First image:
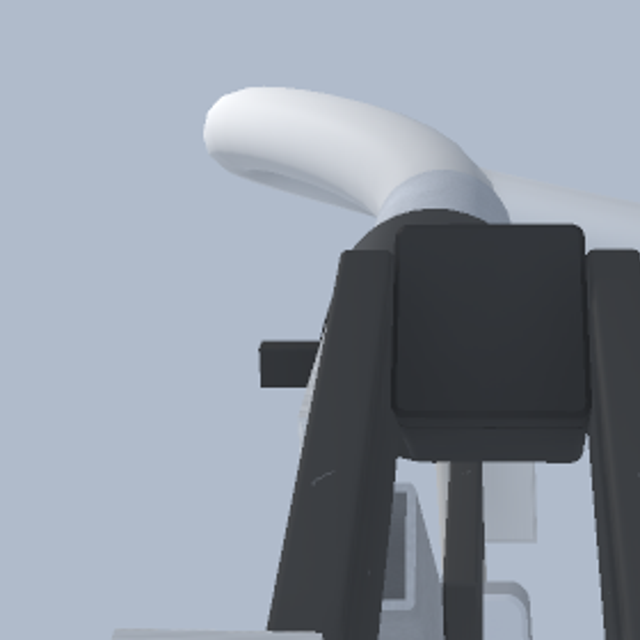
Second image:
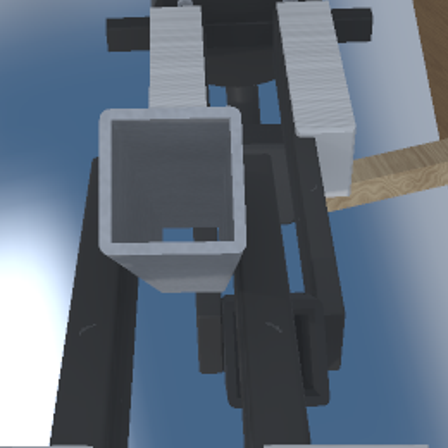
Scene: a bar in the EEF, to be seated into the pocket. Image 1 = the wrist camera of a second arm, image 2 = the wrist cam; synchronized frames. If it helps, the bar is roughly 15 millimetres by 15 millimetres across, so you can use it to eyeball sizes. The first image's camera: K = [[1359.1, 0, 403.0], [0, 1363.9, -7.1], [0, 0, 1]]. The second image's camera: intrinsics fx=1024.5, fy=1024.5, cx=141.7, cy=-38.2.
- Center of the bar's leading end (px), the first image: (355,545)
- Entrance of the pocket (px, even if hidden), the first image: (495,373)
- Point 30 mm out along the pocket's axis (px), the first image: (499,421)
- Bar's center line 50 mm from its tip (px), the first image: (388,613)
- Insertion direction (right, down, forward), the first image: [-0.08, -0.48, -0.87]
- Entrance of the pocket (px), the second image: (276,352)
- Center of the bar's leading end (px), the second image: (191,256)
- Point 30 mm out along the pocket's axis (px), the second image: (287,370)
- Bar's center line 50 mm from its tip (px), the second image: (186,239)
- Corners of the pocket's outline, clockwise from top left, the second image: (238,316), (308,314), (314,389), (242,391)
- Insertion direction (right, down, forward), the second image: [0.05, 0.26, 0.97]
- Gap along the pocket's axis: 1.8 mm
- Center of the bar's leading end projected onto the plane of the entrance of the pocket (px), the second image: (191,256)
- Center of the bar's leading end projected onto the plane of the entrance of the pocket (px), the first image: (353,543)

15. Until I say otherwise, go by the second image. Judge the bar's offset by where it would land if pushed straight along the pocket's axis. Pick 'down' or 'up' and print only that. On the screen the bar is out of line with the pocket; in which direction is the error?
up

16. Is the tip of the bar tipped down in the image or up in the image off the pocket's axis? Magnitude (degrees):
Down, 5°

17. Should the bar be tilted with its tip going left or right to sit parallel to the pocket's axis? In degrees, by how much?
0°

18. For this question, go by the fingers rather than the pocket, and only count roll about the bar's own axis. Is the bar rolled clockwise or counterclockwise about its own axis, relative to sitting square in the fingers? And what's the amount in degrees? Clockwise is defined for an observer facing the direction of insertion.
0°

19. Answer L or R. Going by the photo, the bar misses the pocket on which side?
L

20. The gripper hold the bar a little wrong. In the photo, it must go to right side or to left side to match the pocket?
Right side
